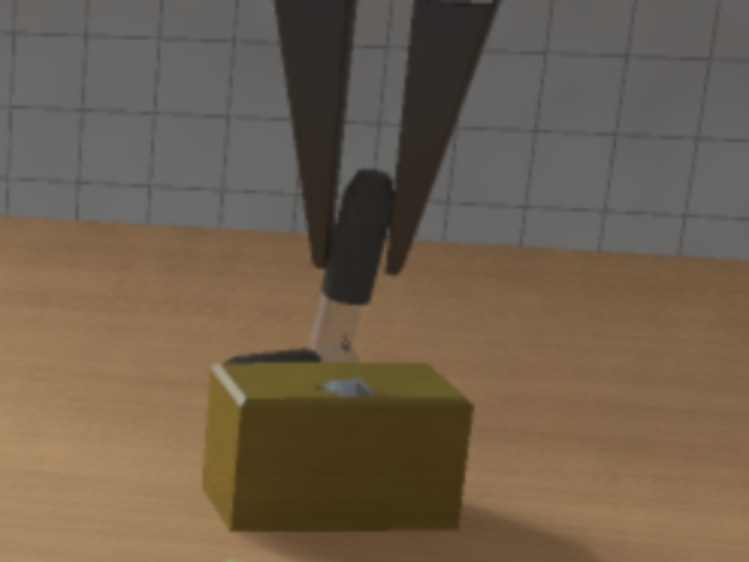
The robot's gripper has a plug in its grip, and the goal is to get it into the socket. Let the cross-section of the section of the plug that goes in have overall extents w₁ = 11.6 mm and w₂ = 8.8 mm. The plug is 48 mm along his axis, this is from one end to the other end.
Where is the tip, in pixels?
(332, 350)
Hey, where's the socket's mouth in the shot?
(350, 387)
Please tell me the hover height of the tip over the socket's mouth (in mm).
8.6
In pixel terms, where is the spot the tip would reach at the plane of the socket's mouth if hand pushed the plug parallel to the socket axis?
(328, 382)
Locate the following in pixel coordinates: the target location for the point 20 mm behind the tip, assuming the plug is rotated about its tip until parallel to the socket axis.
(339, 276)
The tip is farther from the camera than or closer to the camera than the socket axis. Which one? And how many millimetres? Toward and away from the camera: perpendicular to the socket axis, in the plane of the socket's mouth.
Can't tell exactly from this view: probably between 0.0 mm and 13.0 mm farther. I'd look again from closer, or from another side.
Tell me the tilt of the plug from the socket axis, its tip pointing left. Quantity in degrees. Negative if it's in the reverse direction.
7
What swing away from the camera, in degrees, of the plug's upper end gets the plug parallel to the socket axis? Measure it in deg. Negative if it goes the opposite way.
2
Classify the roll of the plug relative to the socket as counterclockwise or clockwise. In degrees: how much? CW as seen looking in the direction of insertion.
Hard to tell from this view: somewhere between 13° clockwise and 19° counterclockwise. A closer look or another angle would help.
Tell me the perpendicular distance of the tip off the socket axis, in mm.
6.8
